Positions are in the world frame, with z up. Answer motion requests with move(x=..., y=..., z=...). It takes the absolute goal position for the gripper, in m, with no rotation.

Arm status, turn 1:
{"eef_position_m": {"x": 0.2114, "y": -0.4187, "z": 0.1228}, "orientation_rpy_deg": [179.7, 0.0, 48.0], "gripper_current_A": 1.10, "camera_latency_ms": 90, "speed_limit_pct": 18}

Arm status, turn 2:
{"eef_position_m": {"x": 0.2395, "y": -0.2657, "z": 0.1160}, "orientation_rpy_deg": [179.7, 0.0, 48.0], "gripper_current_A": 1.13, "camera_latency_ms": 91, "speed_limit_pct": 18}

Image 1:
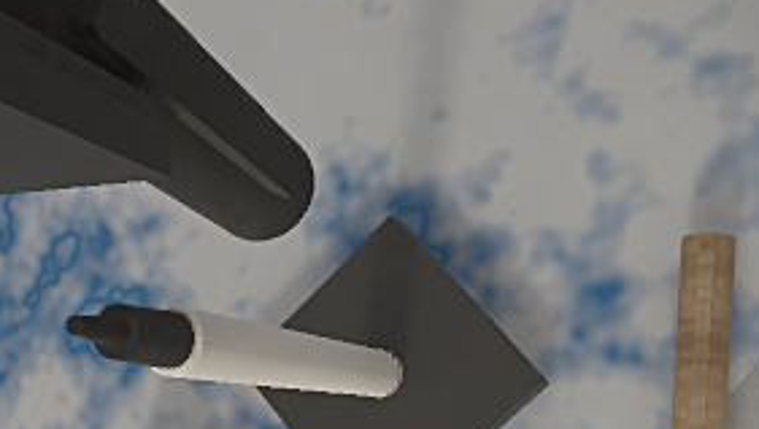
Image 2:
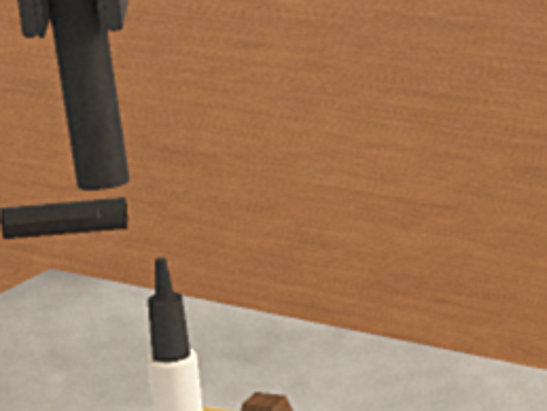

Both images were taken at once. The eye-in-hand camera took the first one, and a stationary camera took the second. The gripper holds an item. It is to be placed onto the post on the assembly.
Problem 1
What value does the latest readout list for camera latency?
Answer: 91 ms
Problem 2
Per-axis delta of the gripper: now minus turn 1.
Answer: {"x": 0.0281, "y": 0.1530, "z": -0.0068}
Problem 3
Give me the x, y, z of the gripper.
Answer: {"x": 0.2395, "y": -0.2657, "z": 0.1160}
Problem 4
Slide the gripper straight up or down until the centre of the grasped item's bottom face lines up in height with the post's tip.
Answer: move(x=0.2395, y=-0.2657, z=0.1085)
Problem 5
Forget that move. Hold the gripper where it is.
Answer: move(x=0.2395, y=-0.2657, z=0.1160)
